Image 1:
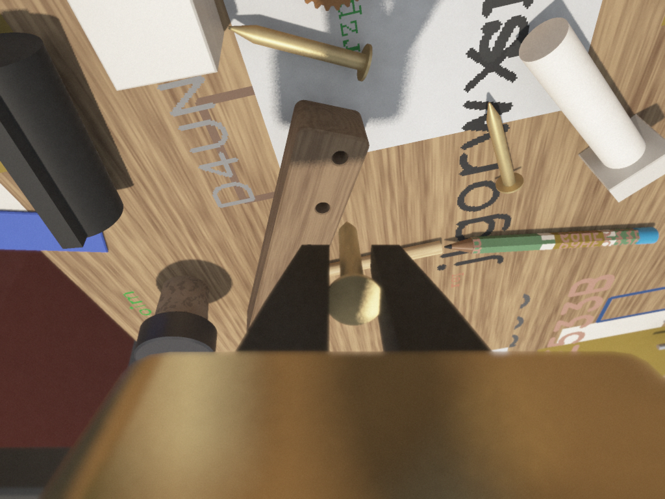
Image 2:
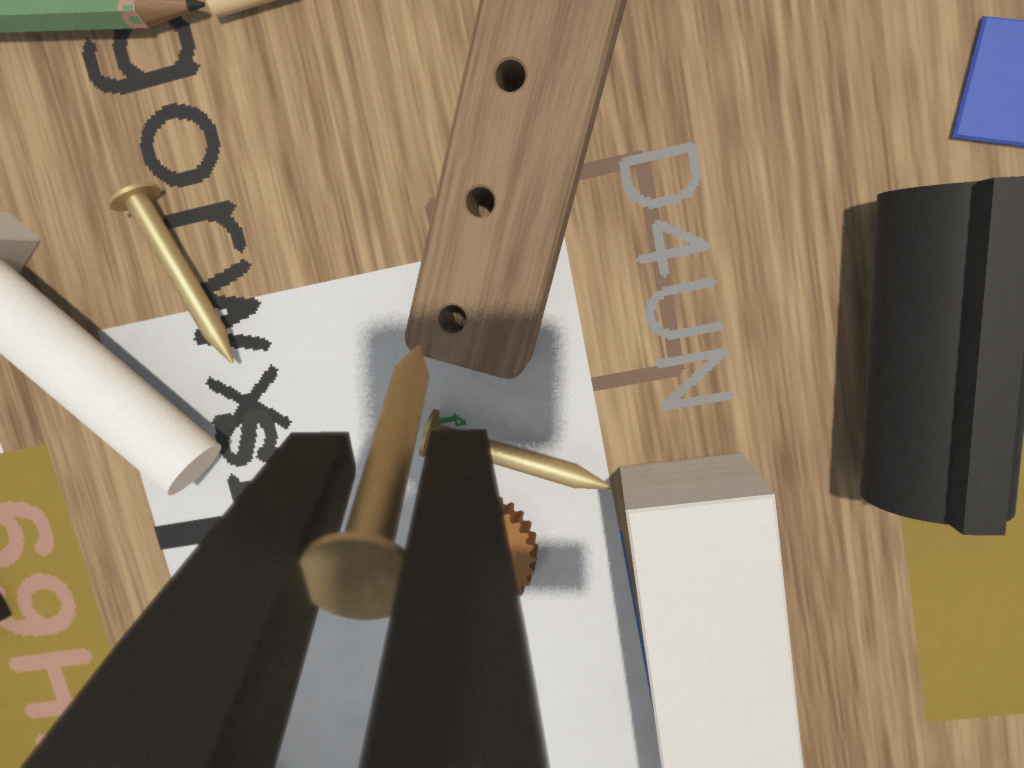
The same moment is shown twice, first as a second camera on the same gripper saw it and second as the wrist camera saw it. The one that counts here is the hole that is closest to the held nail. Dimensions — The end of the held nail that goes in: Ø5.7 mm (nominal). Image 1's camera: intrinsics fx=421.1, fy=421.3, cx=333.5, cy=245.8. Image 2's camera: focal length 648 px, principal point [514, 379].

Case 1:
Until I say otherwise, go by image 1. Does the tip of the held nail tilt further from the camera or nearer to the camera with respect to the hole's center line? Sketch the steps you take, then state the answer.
If it were straight, the held nail would be seen about 45° from end-on
It's seen about 21° from end-on
Its tail end leans 45 - 21 = 24° nearer to the camera, so its tip points further from the camera
So: Further

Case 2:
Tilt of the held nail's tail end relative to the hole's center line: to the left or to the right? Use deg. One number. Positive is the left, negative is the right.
2

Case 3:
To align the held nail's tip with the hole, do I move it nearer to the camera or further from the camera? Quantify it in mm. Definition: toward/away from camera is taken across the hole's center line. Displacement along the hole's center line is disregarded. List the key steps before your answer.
Image 1: tip at [346, 222], hole at [340, 158]
Image 2: tip at [418, 347], hole at [451, 319]
Let g be the gap along the axis, d the offset away from image 1's camera, and s the offset to the right in image 1
s ≈ -2.0 mm
In image 1 it looks 20.1 mm out along the axis: 0.59 g + 0.81 d + 0.01 s = 20.1
In image 2 it looks 2.4 mm across the axis (down is positive): -0.99 d - 0.16 s = 2.4
Solving: g = 37.0 mm, d = -2.1 mm
So: Further, 2.1 mm
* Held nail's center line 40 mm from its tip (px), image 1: [352, 283]
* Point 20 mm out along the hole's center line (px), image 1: [346, 192]
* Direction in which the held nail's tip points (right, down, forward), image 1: [-0.01, -0.40, 0.91]
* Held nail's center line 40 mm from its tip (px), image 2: [372, 524]
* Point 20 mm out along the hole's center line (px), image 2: [429, 327]
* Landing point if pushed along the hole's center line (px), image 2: [462, 327]
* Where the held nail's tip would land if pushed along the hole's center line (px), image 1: [334, 155]

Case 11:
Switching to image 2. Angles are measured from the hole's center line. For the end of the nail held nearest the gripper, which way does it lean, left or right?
right

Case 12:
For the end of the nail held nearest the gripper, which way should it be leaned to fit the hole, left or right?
left

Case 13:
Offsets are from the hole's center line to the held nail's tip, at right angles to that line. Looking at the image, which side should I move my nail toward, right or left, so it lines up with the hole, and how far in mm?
Left, 2.4 mm
